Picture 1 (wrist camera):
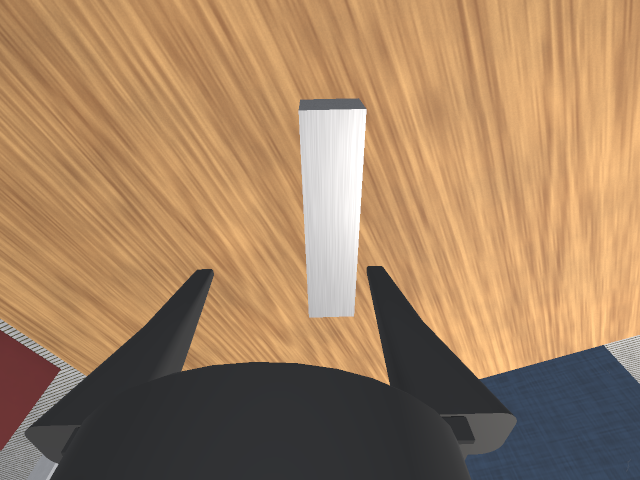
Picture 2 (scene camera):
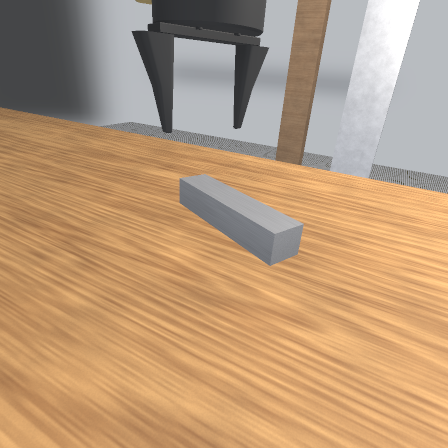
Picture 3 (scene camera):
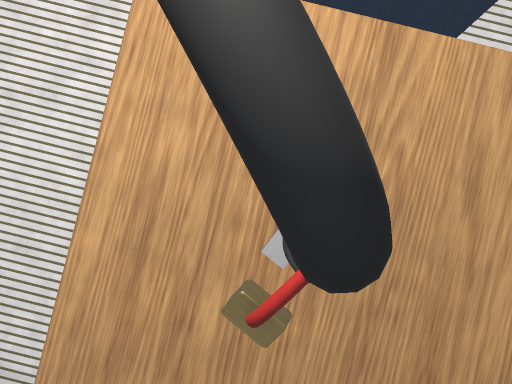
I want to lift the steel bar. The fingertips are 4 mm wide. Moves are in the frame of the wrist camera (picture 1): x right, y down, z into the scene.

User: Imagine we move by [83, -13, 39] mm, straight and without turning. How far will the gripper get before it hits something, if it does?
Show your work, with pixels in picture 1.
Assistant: Path of the gripper's tip: [290, 270] to [449, 239]
Height above the table: 88 mm to 50 mm
Nothing is in the way.
Answer: All the way
